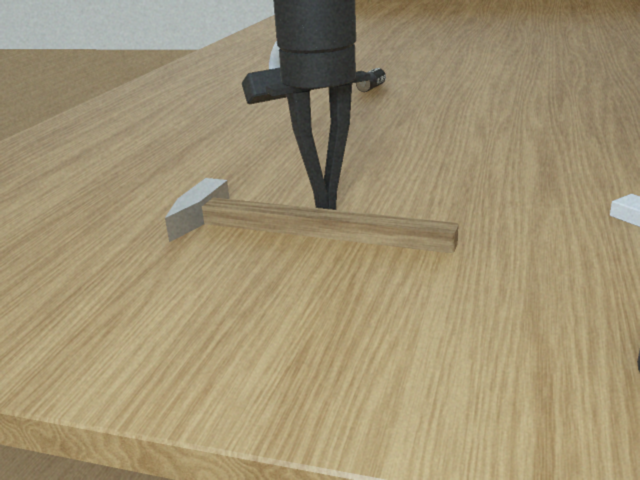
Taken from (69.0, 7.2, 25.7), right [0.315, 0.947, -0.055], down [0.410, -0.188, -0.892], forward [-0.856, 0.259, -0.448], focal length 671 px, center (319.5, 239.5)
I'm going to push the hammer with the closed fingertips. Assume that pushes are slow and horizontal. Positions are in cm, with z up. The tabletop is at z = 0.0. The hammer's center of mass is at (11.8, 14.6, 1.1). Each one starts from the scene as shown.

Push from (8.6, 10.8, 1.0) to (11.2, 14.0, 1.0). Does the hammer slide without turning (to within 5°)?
Yes.

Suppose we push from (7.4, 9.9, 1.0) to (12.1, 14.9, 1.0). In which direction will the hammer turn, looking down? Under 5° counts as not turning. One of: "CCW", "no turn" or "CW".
no turn

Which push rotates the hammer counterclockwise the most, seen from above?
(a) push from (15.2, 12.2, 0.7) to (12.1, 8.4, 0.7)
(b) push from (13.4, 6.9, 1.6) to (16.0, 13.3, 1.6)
(b)
